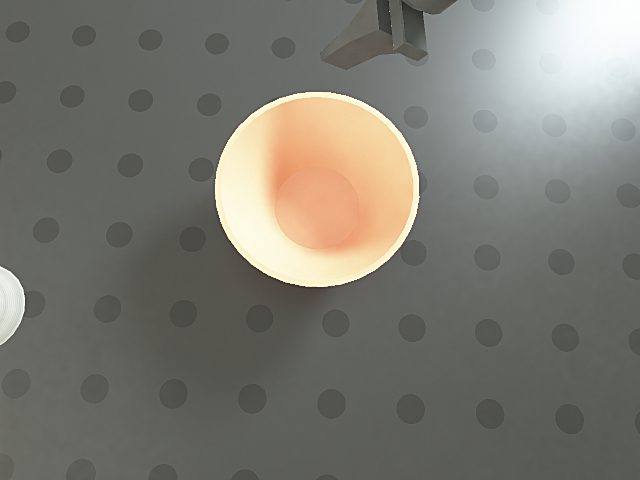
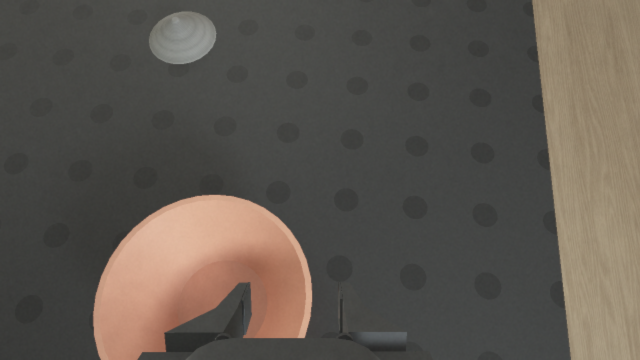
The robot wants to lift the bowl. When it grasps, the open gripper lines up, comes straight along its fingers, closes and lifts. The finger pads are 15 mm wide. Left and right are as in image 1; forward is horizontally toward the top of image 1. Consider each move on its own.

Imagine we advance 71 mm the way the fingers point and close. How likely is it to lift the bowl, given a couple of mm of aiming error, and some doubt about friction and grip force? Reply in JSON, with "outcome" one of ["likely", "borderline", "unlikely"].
{"outcome": "unlikely"}

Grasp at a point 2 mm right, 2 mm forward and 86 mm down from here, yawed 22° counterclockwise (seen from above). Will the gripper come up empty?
Yes.
